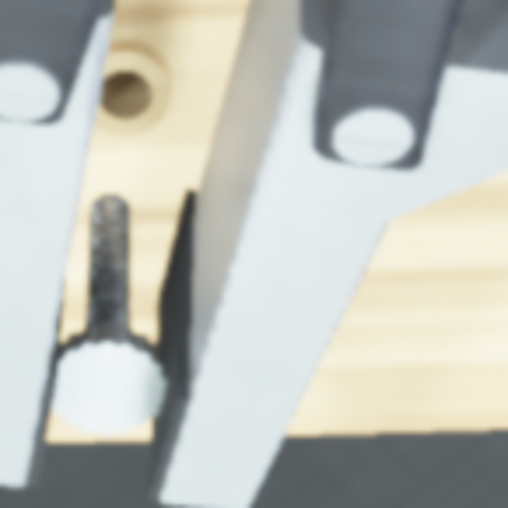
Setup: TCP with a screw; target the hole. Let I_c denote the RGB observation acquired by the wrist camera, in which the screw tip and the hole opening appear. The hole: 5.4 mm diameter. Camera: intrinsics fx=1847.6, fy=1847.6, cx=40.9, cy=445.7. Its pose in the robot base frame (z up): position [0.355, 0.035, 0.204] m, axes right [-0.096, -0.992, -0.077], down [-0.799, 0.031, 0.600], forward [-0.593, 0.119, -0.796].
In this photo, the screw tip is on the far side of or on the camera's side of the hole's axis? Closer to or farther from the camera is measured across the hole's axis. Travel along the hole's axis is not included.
far side
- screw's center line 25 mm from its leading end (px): (106, 386)
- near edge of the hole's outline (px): (127, 69)
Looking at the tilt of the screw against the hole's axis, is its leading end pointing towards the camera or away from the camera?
towards
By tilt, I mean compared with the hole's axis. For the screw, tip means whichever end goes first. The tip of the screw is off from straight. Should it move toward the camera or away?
away
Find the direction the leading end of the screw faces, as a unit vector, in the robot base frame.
[0.09, 0.03, -1.00]
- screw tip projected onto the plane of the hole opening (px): (118, 120)
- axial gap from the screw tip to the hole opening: 17.4 mm
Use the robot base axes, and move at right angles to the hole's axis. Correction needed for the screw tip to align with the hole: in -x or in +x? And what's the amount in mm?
+x, 2.7 mm
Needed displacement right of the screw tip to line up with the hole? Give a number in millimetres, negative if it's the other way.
0.4
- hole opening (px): (124, 95)
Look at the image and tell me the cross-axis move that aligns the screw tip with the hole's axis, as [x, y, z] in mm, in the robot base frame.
[2.7, -0.8, 0.0]
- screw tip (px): (110, 209)
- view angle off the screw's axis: 34.5°
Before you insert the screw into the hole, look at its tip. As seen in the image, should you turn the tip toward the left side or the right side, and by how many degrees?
The right side, 2.4 degrees
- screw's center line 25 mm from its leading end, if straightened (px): (95, 365)
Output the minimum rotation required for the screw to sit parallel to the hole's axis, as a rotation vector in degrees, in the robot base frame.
[-2, 5, 0]
